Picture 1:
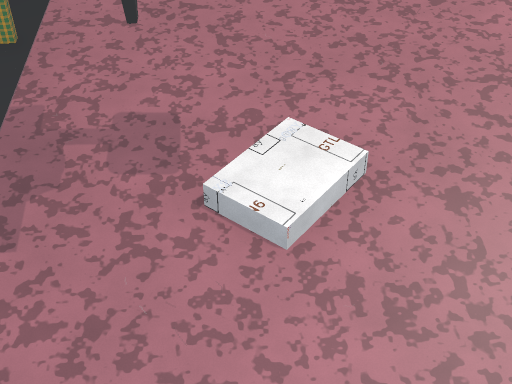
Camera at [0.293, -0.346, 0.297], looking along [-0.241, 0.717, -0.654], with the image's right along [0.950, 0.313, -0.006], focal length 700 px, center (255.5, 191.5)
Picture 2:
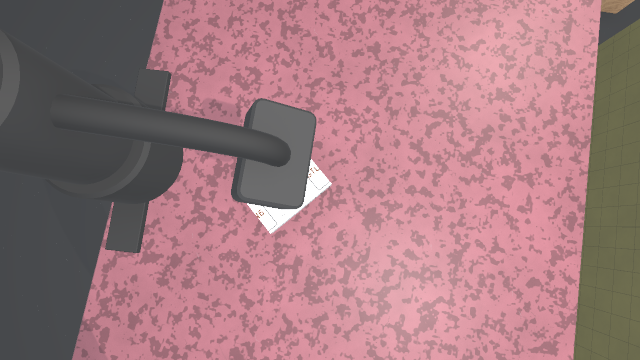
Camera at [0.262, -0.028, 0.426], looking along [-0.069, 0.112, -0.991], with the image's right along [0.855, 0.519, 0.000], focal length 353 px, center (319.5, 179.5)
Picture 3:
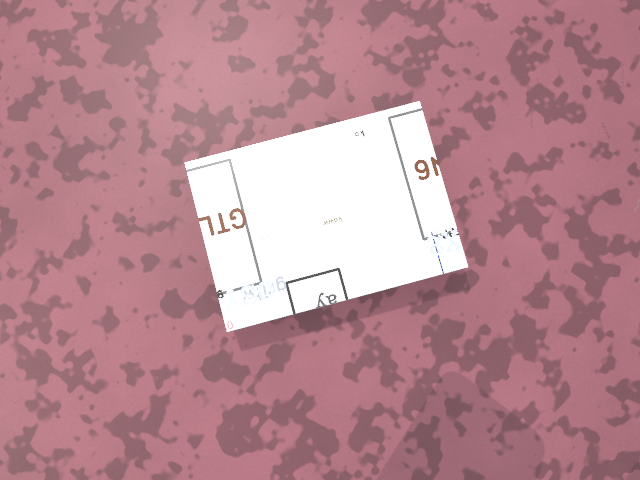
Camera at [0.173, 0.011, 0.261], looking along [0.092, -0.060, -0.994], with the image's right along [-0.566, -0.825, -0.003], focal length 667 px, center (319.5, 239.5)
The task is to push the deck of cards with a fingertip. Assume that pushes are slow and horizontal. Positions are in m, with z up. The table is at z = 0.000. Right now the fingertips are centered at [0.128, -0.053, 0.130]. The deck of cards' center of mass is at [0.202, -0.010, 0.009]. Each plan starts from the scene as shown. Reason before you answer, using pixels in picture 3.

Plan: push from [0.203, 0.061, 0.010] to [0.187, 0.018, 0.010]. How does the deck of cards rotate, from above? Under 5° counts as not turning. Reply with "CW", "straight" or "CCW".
Center of mass: [324, 217]
Path: [166, 322] to [283, 290]
Looking along the push, its line passes 0.023 m right of the center of mass.
Pushing on the right turns it counterclockwise.
Answer: CCW

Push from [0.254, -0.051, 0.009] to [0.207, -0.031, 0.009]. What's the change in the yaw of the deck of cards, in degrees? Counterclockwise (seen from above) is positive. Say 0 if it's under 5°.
Center of mass: [324, 217]
Path: [333, 49] to [361, 175]
Looking along the push, its line passes 0.017 m left of the center of mass.
Pushing on the left turns it clockwise.
Answer: -16

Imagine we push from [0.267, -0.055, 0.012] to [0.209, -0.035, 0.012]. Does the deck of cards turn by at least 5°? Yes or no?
Center of mass: [324, 217]
Path: [325, 15] to [367, 166]
Looking along the push, its line passes 0.021 m left of the center of mass.
Pushing on the left turns it clockwise.
Answer: Yes

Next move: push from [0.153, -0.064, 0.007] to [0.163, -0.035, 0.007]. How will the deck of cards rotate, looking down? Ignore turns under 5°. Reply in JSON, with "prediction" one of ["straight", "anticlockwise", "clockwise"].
Center of mass: [324, 217]
Path: [513, 244] to [434, 265]
Looking along the push, its line passes 0.028 m left of the center of mass.
Pushing on the left turns it clockwise.
Answer: {"prediction": "clockwise"}

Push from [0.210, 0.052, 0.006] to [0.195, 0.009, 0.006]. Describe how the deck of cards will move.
Center of mass: [324, 217]
Path: [178, 293] to [294, 262]
Looking along the push, its line passes 0.013 m right of the center of mass.
Pushing on the right turns it counterclockwise.
Answer: It slides, and turns counterclockwise by about 10° (seen from above).
